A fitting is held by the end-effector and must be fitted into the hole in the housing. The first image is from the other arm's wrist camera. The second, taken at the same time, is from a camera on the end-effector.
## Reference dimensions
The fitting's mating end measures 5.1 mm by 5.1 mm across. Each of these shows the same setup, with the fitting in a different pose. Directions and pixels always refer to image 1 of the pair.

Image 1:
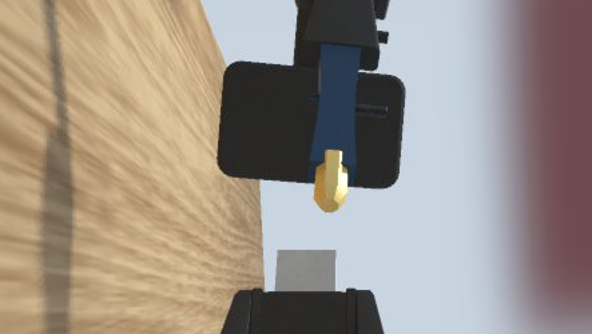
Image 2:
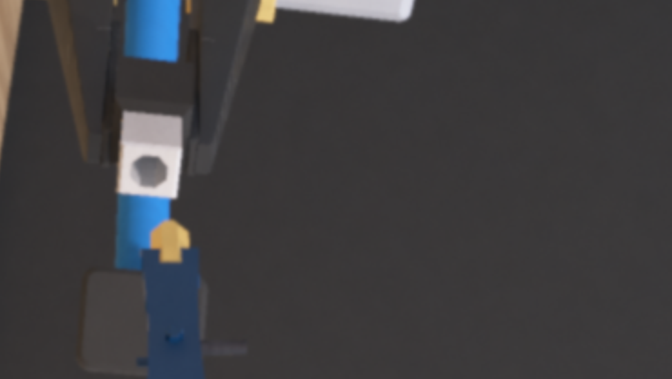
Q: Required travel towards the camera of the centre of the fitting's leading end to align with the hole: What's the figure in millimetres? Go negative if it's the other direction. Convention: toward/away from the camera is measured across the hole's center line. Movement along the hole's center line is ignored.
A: -1.1
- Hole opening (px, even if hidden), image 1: (307, 268)
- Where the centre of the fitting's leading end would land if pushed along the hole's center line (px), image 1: (328, 263)

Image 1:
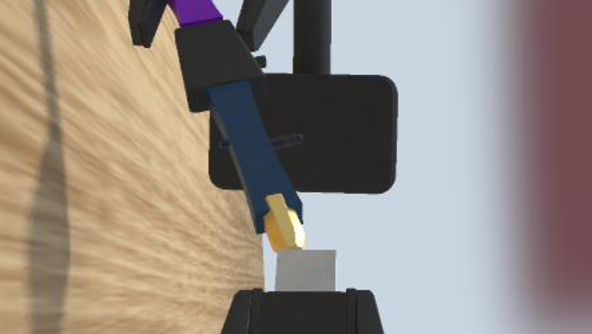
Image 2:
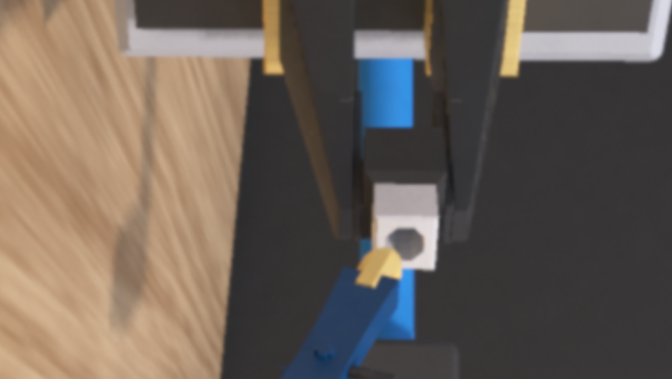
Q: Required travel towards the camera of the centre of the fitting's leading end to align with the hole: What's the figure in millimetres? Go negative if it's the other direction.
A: 0.2
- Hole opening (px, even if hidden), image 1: (307, 268)
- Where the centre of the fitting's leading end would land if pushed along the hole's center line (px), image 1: (292, 268)

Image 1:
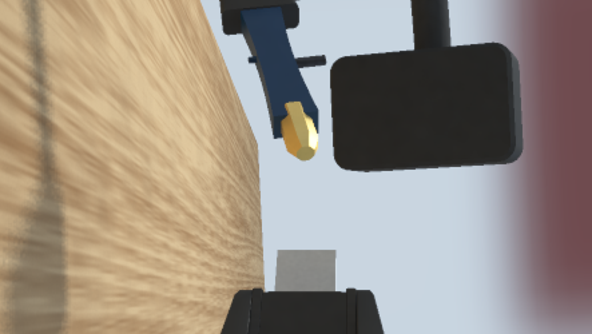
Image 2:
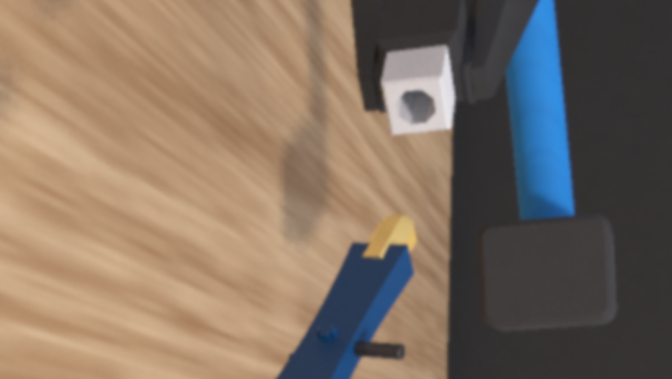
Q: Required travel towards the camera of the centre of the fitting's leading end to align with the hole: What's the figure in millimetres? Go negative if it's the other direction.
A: -5.3
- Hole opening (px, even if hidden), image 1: (307, 268)
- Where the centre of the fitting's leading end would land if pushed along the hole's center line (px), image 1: (301, 242)
